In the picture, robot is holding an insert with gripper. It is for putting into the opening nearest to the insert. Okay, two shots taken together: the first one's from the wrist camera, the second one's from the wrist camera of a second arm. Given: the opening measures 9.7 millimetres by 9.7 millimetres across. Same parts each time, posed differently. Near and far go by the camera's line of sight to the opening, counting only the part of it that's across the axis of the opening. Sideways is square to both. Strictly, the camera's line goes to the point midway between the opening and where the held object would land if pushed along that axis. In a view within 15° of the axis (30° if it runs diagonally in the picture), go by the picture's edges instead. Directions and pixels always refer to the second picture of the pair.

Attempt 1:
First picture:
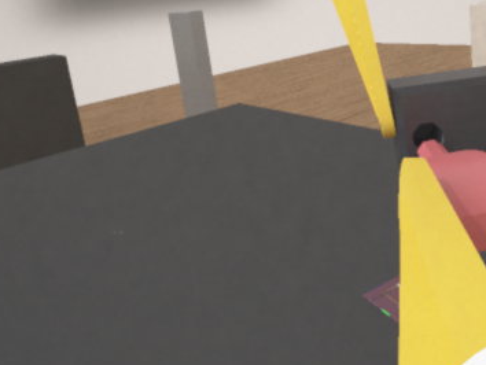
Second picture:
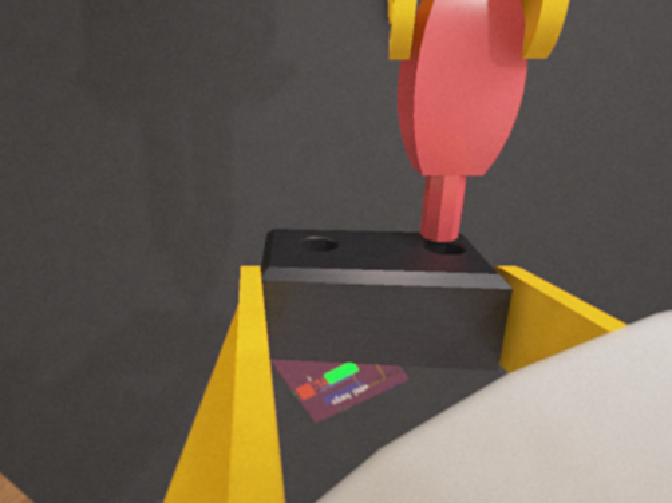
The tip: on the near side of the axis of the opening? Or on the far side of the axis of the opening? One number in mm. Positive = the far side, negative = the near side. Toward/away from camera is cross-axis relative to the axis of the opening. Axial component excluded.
4.7
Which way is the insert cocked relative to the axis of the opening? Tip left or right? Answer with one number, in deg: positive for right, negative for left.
0
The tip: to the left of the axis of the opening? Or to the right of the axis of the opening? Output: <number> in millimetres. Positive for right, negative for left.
-1.6
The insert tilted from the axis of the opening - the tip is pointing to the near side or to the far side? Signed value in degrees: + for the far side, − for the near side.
0
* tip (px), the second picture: (438, 236)
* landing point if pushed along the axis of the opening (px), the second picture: (437, 240)
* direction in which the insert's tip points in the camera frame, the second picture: [0.01, 0.95, 0.32]
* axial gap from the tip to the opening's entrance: 1.2 mm

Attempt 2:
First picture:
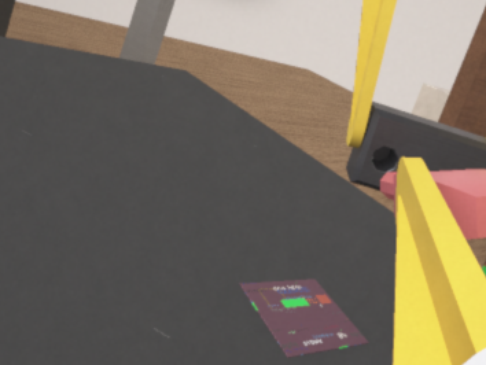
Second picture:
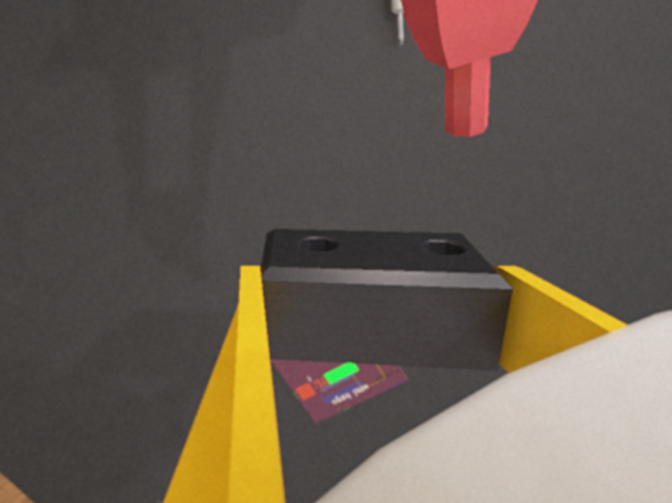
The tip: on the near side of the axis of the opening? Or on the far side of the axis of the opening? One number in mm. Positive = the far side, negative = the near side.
1.9
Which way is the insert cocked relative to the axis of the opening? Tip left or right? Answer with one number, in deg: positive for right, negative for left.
5
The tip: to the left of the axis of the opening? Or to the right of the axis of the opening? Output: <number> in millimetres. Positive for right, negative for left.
1.5
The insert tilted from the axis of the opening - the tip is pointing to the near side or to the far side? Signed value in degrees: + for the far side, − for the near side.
18
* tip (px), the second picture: (465, 128)
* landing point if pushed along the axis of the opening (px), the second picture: (450, 245)
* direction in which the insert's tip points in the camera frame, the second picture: [0.22, 0.82, 0.53]
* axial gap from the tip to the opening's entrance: 30.2 mm

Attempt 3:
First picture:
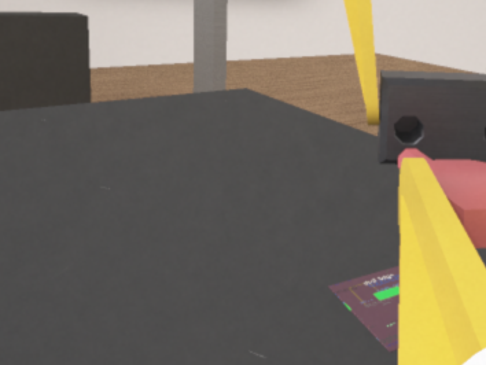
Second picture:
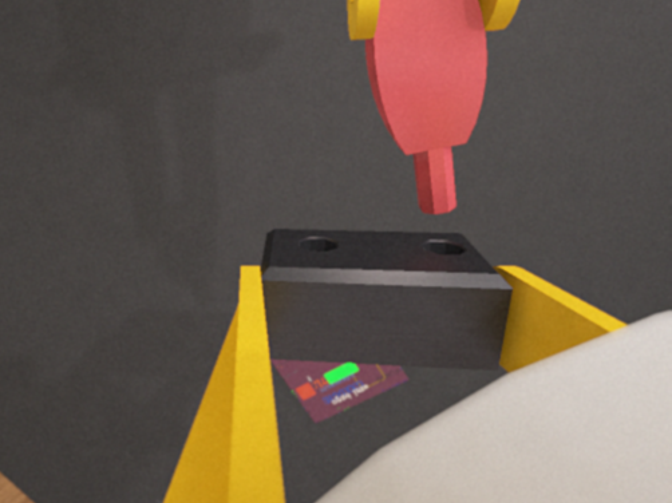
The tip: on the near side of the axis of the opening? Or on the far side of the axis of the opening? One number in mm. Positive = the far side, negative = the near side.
8.6
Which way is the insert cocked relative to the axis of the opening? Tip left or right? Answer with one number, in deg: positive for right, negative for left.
11
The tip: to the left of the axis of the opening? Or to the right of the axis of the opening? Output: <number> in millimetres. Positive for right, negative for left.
-2.8
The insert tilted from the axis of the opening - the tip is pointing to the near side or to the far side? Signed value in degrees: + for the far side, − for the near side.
7
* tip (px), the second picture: (437, 207)
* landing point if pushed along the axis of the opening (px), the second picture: (433, 235)
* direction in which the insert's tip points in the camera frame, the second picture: [0.23, 0.91, 0.34]
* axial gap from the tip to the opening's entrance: 7.9 mm

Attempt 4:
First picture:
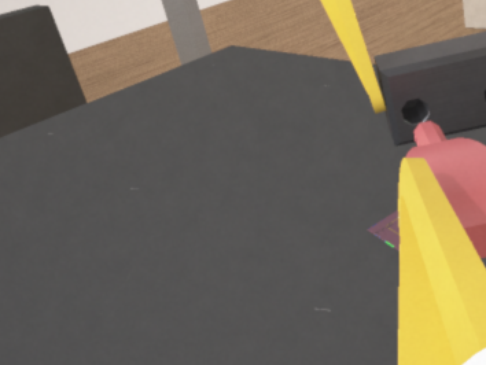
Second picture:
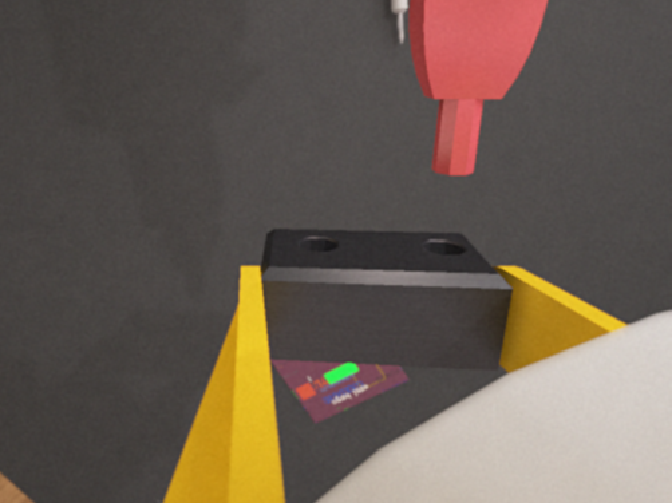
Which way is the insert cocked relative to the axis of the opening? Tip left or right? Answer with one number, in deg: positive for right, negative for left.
0
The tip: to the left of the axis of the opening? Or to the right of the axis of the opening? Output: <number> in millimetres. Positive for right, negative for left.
-0.4
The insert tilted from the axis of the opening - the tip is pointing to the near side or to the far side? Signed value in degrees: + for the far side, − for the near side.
0
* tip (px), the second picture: (451, 171)
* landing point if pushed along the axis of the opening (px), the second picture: (442, 247)
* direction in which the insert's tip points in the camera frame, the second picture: [0.01, 0.95, 0.32]
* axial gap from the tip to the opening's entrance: 20.0 mm

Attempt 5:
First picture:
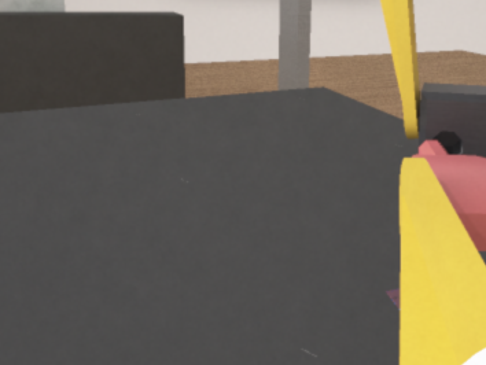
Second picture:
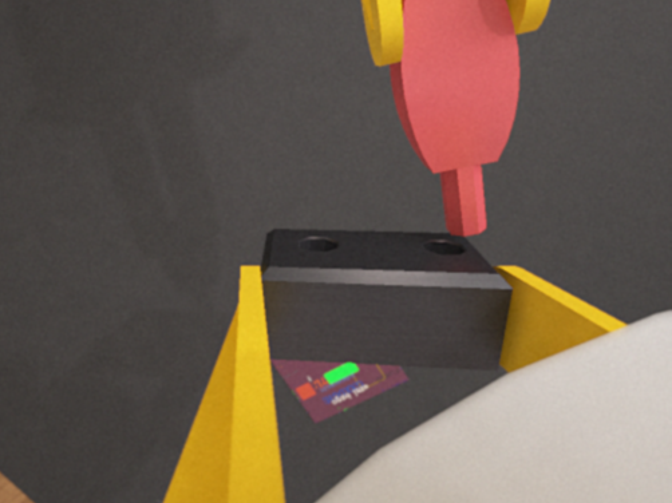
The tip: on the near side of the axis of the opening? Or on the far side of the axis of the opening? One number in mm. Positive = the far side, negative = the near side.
3.2
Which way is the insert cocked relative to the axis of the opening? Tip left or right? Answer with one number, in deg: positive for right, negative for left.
12
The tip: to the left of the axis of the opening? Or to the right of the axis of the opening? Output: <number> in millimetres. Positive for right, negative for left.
4.7
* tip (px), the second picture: (466, 229)
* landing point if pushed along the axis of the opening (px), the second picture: (463, 245)
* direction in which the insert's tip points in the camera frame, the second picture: [0.23, 0.93, 0.29]
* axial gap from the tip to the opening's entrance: 4.4 mm
